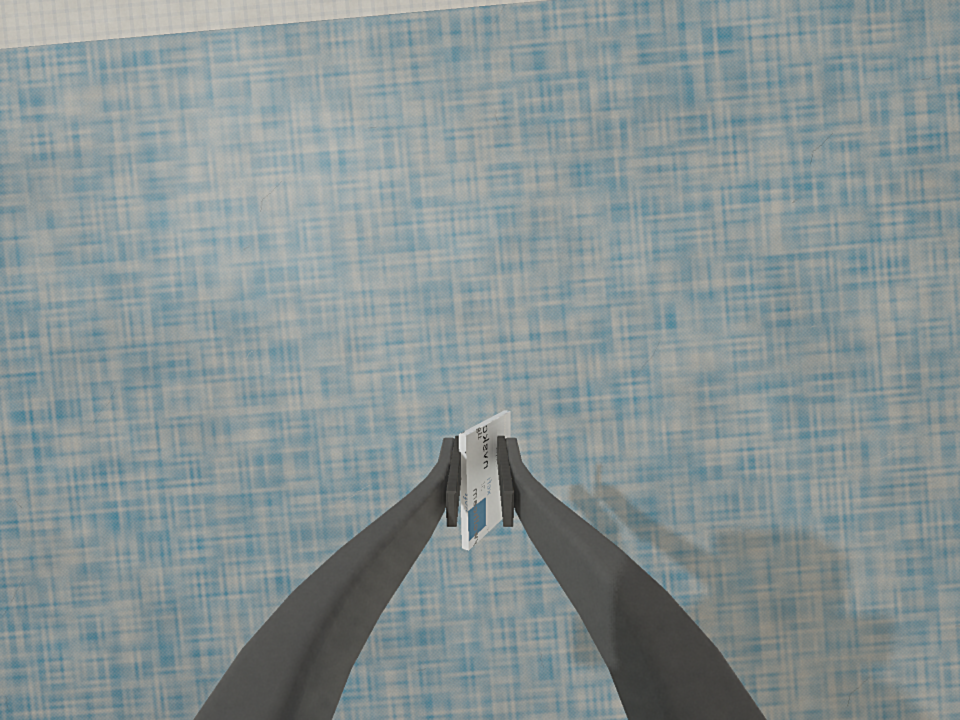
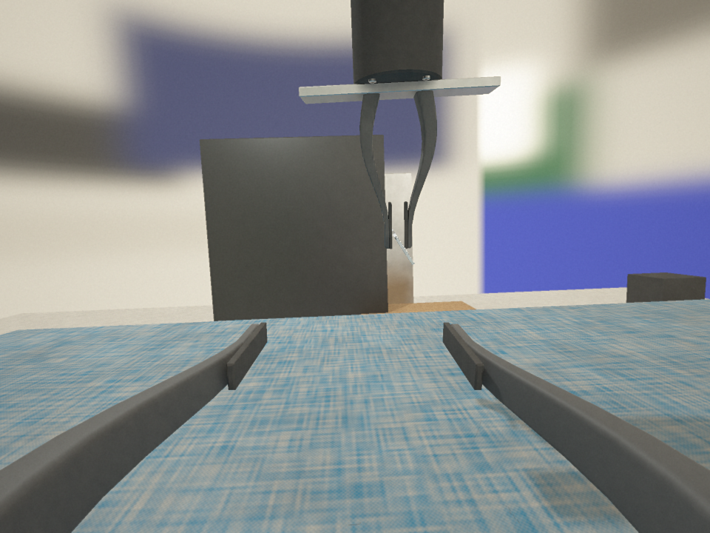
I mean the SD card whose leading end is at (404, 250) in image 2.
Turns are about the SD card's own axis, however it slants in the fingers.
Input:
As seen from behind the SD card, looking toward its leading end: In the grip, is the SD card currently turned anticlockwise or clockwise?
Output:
clockwise
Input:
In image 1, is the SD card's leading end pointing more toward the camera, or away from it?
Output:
away
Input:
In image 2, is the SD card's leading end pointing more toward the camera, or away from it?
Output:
toward
